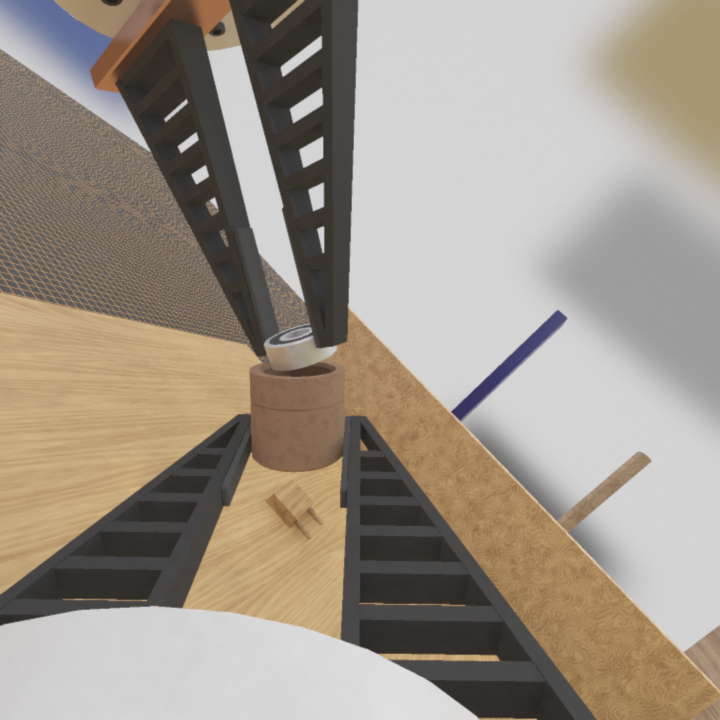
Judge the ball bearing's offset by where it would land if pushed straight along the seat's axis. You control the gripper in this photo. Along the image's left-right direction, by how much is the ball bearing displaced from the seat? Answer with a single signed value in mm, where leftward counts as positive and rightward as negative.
-2 mm
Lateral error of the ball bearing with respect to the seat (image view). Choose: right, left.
Right
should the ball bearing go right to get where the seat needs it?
no
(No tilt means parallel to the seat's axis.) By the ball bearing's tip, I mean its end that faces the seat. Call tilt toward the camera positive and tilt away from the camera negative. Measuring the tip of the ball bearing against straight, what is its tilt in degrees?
-6°
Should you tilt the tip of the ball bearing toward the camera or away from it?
toward
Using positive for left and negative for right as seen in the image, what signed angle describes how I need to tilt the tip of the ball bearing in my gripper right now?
17°
